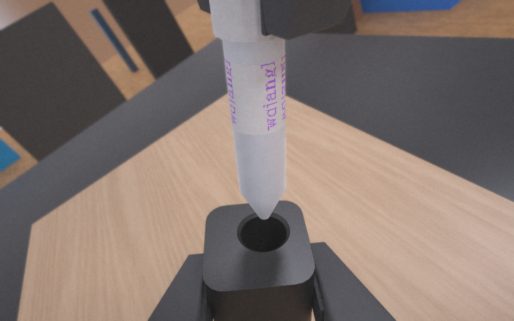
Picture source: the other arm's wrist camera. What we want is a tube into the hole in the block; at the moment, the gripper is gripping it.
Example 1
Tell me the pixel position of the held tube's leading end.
(264, 215)
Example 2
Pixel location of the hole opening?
(263, 230)
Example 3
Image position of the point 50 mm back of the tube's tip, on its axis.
(252, 19)
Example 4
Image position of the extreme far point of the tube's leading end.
(264, 211)
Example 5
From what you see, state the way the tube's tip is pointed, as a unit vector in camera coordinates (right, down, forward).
[0.06, 0.80, 0.60]
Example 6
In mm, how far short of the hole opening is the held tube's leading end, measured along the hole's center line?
7 mm
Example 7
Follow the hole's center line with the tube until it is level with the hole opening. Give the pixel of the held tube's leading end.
(265, 233)
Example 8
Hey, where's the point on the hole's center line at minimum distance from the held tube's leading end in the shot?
(262, 212)
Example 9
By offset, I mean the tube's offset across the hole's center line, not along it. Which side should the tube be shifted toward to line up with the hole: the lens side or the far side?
the far side
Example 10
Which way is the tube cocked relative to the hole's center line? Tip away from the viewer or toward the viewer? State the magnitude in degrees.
0°
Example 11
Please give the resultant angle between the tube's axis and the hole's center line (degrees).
0°
